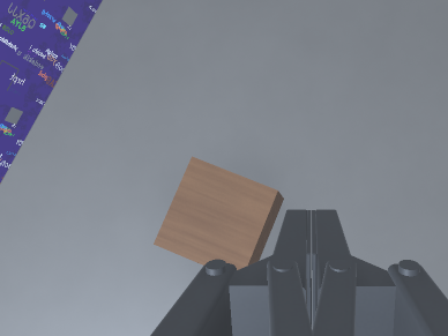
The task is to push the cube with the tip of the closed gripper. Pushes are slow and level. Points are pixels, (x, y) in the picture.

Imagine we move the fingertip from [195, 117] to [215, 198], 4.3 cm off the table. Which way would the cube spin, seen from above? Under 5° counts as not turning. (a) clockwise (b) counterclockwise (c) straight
b
